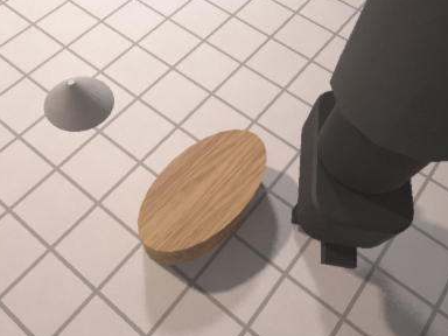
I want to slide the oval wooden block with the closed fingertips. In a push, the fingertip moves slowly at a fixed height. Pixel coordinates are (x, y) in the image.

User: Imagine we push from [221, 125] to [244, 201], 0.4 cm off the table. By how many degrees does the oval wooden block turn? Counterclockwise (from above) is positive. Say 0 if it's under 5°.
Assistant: -35
